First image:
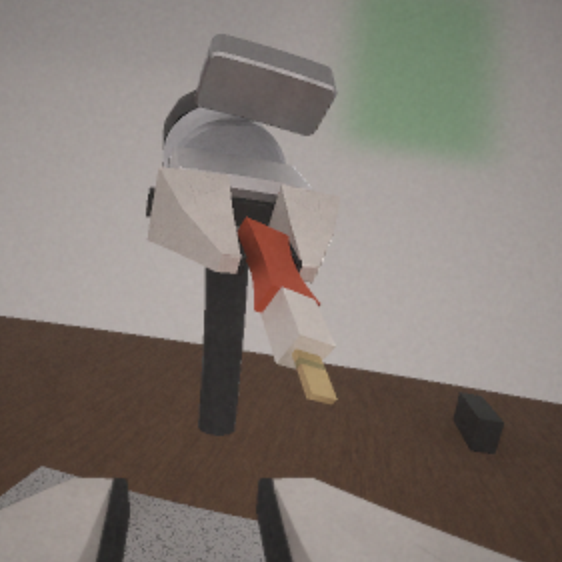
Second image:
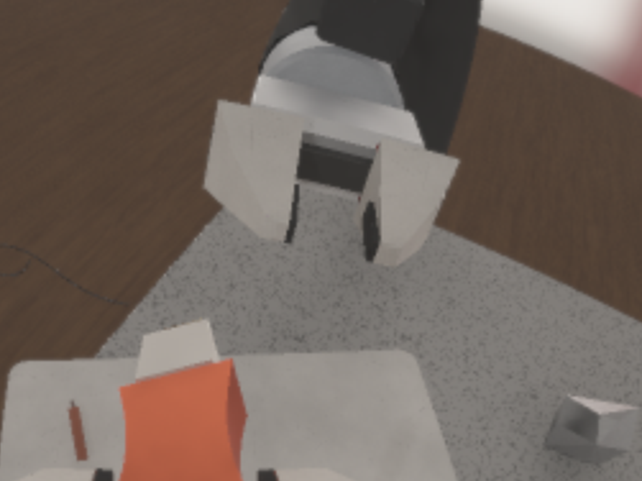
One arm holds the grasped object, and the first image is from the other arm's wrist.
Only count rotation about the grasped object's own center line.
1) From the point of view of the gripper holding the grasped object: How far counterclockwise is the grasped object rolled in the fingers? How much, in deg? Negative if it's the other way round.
+15.9
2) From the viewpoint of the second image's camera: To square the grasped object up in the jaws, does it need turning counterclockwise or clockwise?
Clockwise
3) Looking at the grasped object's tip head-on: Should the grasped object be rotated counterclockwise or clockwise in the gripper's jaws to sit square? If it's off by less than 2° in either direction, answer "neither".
Counterclockwise
